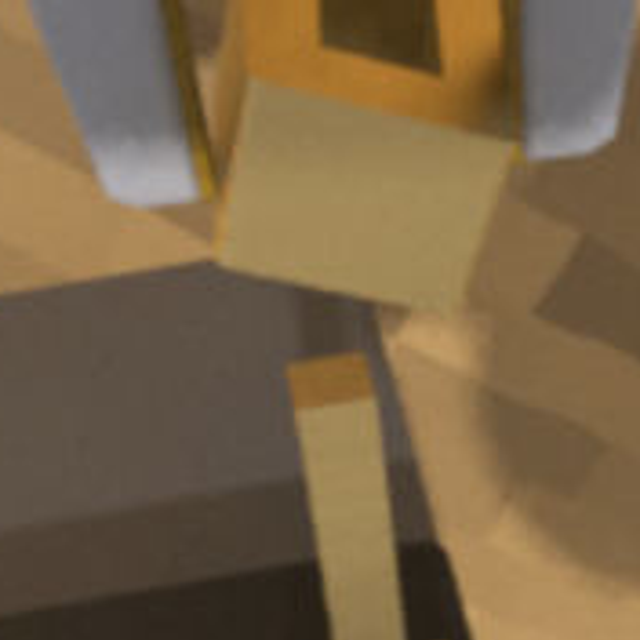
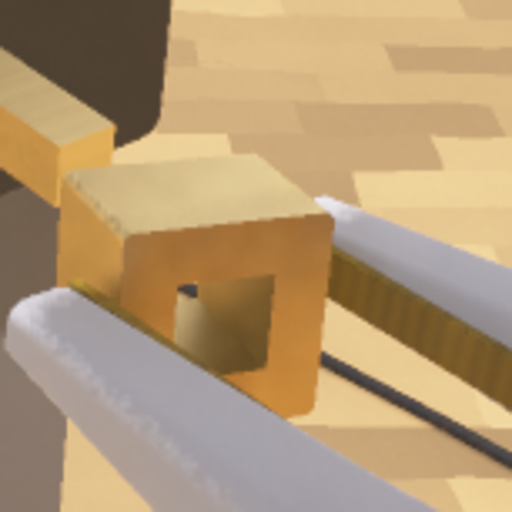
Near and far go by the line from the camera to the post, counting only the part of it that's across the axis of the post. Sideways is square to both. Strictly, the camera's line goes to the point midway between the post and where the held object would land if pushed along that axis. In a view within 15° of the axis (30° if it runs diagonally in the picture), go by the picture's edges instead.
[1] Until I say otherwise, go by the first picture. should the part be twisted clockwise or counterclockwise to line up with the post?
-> counterclockwise

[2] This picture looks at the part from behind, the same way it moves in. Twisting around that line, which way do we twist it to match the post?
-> Counterclockwise.

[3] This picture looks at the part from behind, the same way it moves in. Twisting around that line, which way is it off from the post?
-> Clockwise.

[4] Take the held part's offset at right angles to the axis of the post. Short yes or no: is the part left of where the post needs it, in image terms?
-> No

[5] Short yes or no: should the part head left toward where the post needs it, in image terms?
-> Yes

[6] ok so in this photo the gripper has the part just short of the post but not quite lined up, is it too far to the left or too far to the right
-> too far to the right

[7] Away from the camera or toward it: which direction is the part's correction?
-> Toward the camera.

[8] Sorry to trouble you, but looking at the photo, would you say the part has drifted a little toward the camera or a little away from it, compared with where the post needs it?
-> away

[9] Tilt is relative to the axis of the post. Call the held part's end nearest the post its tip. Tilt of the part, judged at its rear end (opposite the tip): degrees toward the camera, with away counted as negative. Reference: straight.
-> 10°

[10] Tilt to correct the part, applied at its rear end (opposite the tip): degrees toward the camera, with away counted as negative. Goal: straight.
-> -10°

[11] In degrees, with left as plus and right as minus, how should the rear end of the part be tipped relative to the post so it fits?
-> +19°

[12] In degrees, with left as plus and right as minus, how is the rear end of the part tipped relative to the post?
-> -19°

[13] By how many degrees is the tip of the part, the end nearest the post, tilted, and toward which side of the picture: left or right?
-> 19° to the left
